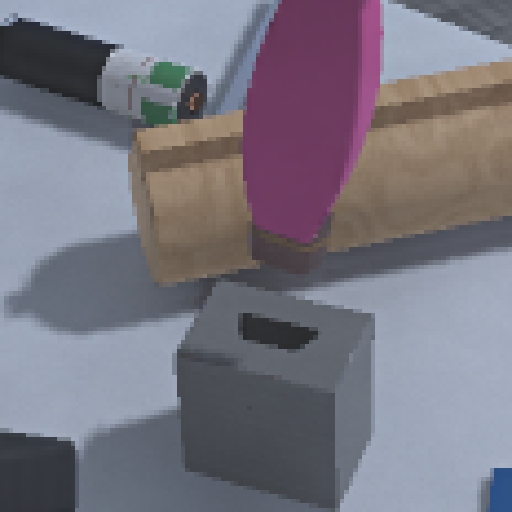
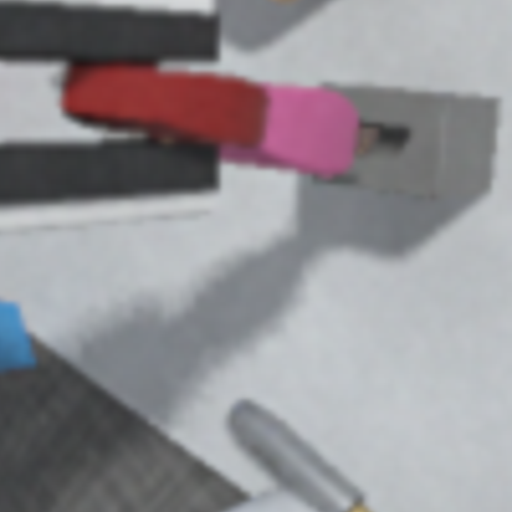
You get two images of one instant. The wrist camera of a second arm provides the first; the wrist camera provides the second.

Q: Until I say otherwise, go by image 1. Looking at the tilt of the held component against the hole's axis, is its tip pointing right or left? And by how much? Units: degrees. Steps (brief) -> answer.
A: Tip at (280, 260)
30 mm back along its center line: (311, 101)
If it were straight, that would be at (274, 103)
The difference has a component of 37.6 px right
At about 6.88 px/mm, that's 37.6 / 6.88 = 5.5 mm
Its rear end leans asin(5.5 / 30) = 11° that way, so its tip points left
Final answer: 11° left
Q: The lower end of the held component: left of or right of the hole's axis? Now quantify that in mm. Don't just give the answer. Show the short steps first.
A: Tip at (280, 260), hole at (274, 333)
Gap along the axis ≈ 16.1 mm
Pushed straight in, it lands at (283, 335)
Its miss has a component of 9.5 px right
Scale that way ≈ 6.17 px/mm
Offset = 9.5 / 6.17 = 1.5 mm
Final answer: 1.5 mm right
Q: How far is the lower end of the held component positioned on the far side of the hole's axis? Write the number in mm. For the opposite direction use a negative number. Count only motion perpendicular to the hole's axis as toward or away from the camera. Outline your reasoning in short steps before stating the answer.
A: Image 1: tip at (280, 260), hole at (274, 333)
Image 2: tip at (344, 141), hole at (377, 139)
Let g be the gap along the axis, d the offset away from image 1's camera, and s the offset to the right in image 1
s ≈ 1.5 mm
In image 1 it looks 11.4 mm out along the axis: 0.73 g + 0.68 d = 11.4
In image 2 it looks 0.2 mm across the axis (down is positive): -0.97 d - 0.25 s = 0.2
Solving: g = 16.2 mm, d = -0.6 mm
Final answer: -0.6
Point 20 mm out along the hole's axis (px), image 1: (269, 238)
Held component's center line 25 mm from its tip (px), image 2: (293, 130)
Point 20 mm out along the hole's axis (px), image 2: (325, 140)
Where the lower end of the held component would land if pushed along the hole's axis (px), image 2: (384, 140)
